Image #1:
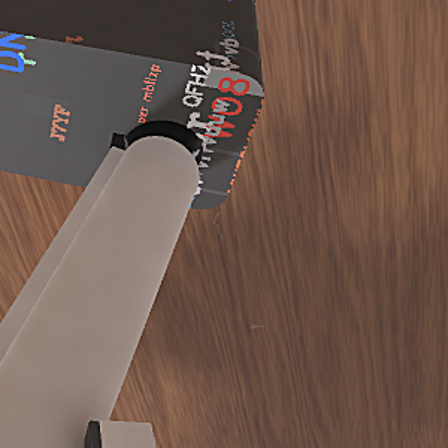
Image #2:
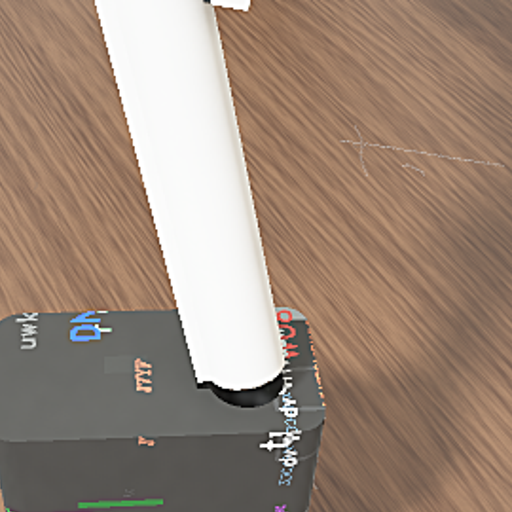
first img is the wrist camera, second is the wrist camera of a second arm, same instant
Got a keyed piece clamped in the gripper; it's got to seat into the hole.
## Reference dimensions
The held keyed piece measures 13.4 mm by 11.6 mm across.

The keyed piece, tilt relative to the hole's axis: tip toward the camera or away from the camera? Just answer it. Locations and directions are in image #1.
away
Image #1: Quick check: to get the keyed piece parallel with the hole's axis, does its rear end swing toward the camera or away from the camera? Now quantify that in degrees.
away, 15°
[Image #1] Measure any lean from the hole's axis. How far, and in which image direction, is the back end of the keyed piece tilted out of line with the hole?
11° to the left
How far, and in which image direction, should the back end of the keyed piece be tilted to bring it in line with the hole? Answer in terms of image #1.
11° to the right
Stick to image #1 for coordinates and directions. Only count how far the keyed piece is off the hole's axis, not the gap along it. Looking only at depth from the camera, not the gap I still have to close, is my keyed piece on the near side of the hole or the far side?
It's on the far side.
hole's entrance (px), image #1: (162, 150)
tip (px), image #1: (160, 170)
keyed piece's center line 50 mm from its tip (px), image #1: (44, 409)
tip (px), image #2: (247, 369)
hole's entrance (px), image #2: (246, 379)
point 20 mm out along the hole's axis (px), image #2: (254, 278)
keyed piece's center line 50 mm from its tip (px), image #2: (168, 25)
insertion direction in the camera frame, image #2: [-0.04, 0.61, 0.79]
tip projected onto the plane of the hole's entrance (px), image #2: (246, 384)
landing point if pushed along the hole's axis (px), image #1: (161, 155)
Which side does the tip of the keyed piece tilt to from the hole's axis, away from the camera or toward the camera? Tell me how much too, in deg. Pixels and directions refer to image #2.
toward, 11°
